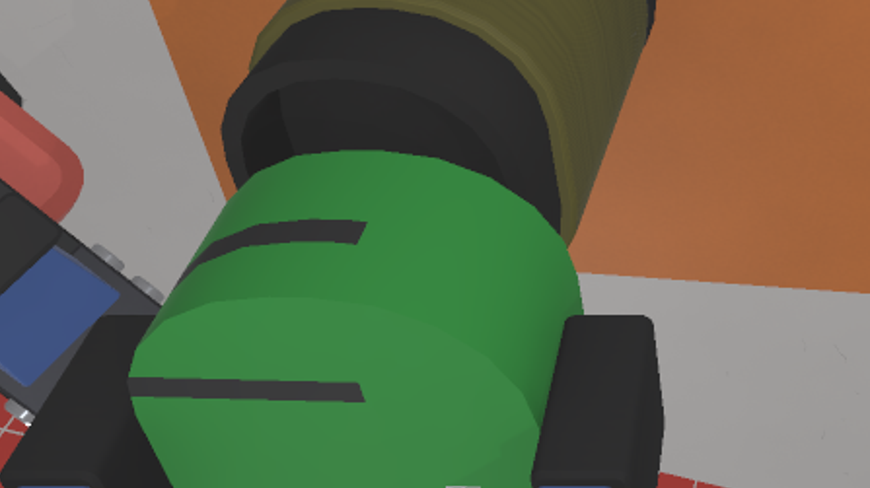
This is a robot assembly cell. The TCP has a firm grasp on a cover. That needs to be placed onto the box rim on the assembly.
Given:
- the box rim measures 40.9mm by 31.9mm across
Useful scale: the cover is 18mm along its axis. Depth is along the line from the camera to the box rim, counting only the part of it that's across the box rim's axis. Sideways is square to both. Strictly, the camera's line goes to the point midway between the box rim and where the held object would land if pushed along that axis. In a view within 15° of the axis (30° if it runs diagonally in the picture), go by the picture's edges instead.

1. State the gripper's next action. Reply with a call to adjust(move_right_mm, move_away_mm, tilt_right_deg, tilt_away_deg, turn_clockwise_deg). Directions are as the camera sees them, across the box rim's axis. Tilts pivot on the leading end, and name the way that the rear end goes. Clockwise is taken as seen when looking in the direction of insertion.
adjust(-7.2, -2.8, -3, 2, 0)
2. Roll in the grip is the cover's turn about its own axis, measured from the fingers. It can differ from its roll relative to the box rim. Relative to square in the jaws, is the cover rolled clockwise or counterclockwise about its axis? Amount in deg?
0°
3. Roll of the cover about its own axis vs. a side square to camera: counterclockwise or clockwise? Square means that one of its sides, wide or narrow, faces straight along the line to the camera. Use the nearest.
Counterclockwise
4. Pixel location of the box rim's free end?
(385,213)
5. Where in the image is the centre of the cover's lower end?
(413,311)
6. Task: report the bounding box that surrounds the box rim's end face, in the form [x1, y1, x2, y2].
[220, 60, 539, 341]
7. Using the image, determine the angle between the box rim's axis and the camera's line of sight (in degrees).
50
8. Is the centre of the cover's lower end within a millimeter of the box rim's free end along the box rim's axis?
No
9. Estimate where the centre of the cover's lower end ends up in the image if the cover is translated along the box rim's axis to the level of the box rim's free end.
(440,255)
